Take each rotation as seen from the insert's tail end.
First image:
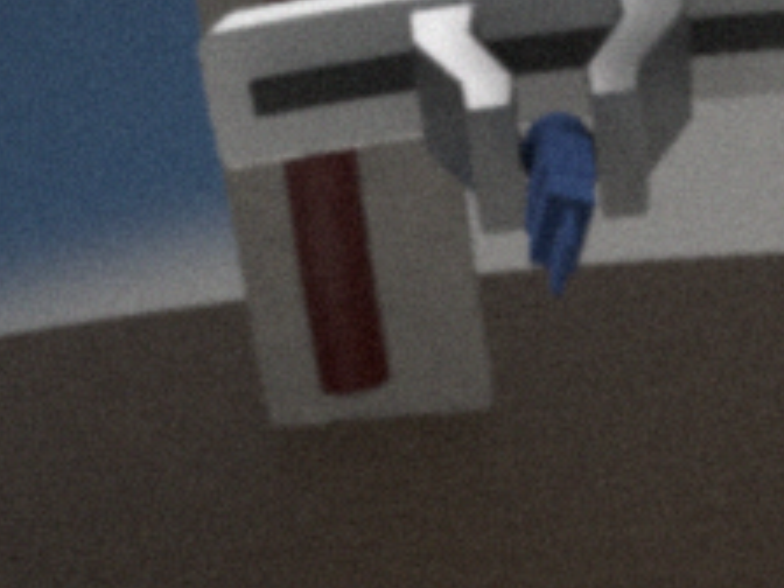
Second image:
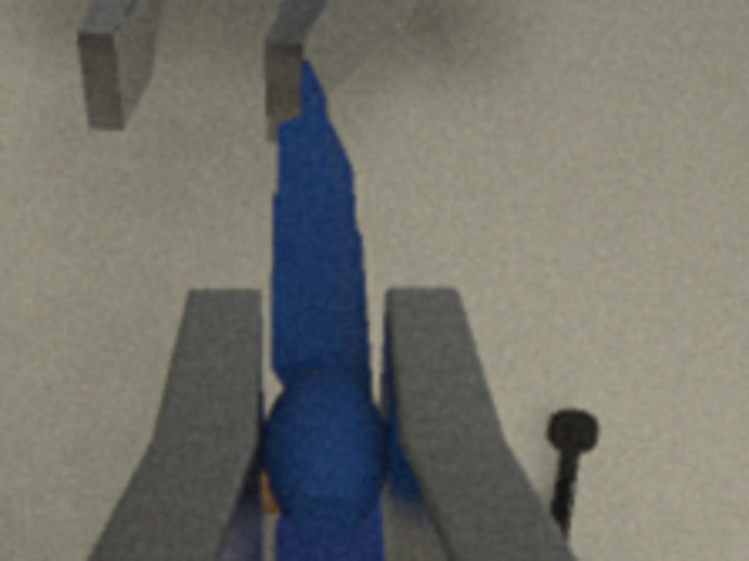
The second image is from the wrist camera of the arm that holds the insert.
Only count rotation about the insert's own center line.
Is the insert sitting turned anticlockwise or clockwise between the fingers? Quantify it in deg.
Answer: Anticlockwise, 22°
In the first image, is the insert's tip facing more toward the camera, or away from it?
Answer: Toward
